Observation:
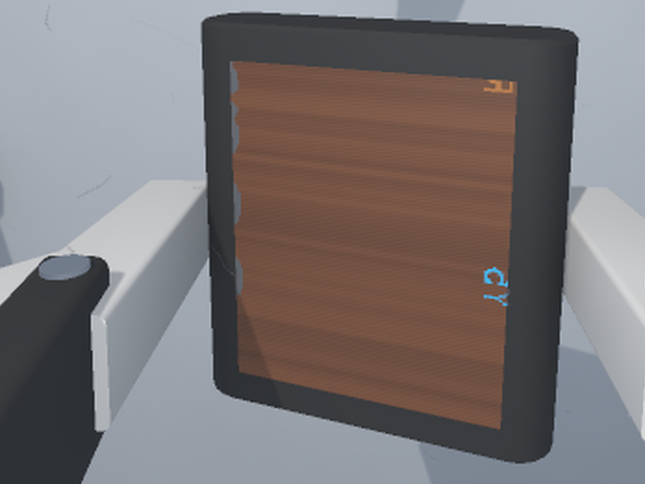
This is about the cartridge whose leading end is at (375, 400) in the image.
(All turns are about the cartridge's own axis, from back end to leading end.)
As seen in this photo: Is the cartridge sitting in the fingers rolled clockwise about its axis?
Yes

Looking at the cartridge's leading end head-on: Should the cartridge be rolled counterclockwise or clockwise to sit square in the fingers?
Clockwise

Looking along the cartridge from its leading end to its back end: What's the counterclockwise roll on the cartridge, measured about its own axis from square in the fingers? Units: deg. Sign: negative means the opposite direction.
17
